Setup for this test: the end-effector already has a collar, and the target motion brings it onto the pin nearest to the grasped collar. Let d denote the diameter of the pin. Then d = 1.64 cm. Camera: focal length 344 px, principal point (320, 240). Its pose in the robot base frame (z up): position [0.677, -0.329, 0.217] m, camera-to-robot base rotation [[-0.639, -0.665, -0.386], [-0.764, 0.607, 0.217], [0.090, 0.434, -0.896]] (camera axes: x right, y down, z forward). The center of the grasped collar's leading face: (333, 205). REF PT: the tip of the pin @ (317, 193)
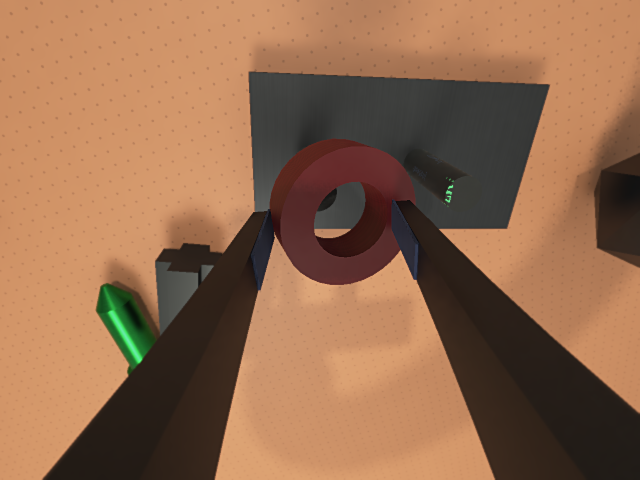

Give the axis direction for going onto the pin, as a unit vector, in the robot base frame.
[0.00, 0.00, -1.00]

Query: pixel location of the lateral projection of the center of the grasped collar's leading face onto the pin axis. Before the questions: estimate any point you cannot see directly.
(320, 205)

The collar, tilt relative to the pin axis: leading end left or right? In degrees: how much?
Left, 14°

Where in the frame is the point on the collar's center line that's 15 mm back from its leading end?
(349, 218)

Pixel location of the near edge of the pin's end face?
(311, 174)

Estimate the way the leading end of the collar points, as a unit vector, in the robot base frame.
[0.14, 0.20, -0.97]

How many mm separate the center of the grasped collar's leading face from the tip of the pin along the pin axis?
15 mm

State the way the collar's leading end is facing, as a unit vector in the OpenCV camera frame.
[-0.33, -0.39, 0.86]

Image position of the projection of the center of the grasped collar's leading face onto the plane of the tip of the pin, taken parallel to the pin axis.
(328, 192)

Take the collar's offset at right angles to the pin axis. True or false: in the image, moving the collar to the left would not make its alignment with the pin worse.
True

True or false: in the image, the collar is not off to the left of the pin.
True
